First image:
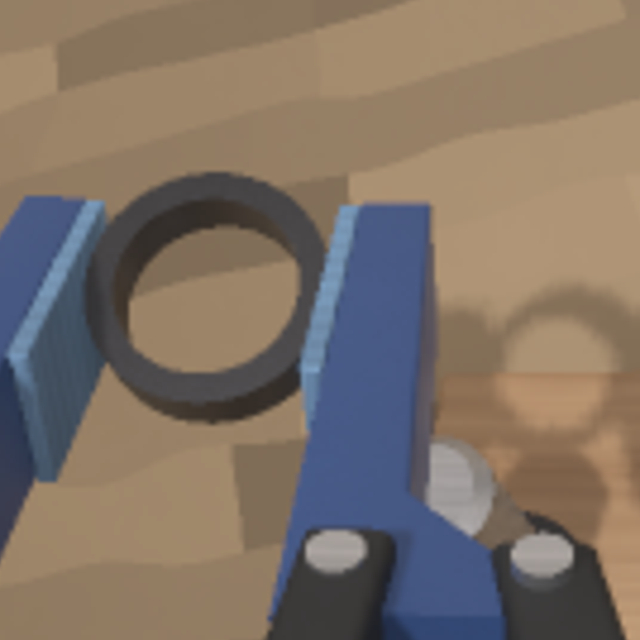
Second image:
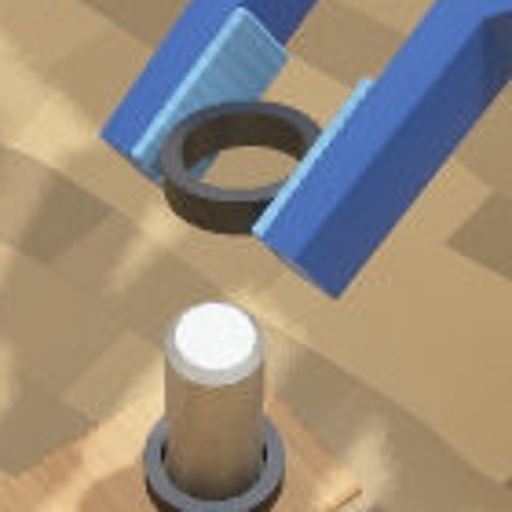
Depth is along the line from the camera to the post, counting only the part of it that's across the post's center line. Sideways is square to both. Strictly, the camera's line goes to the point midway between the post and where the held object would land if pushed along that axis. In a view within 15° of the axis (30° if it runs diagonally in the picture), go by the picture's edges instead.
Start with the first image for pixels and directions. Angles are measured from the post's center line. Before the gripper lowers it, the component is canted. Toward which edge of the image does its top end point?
Right
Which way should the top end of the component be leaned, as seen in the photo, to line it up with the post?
Left
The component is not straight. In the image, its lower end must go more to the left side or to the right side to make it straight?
right
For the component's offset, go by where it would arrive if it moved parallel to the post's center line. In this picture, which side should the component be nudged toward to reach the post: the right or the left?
It should be nudged toward the right.
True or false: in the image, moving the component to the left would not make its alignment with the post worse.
False
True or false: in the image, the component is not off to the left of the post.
False
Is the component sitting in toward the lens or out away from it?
out
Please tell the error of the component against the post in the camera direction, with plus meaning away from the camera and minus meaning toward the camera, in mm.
+4.3 mm
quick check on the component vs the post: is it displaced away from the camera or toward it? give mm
away from the camera, 4.3 mm
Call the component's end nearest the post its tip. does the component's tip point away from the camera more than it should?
yes
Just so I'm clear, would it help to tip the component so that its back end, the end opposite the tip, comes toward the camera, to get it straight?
No
